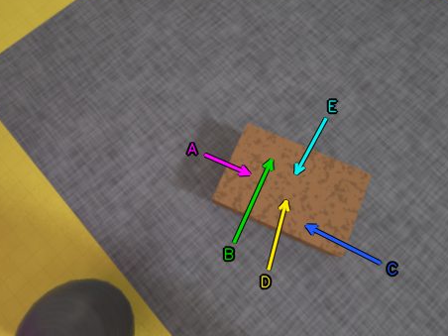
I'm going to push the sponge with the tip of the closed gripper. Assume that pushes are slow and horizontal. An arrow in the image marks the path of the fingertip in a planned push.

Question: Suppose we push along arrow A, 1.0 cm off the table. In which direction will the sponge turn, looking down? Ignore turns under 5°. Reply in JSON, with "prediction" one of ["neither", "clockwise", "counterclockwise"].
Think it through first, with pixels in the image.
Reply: The push goes from [205, 155] to [248, 173].
In the image, it goes mostly right.
The center of mass is at [288, 189].
The push's line passes through the center of mass.
Pushing right, through the center of mass, slides it with almost no turn.
Answer: {"prediction": "neither"}
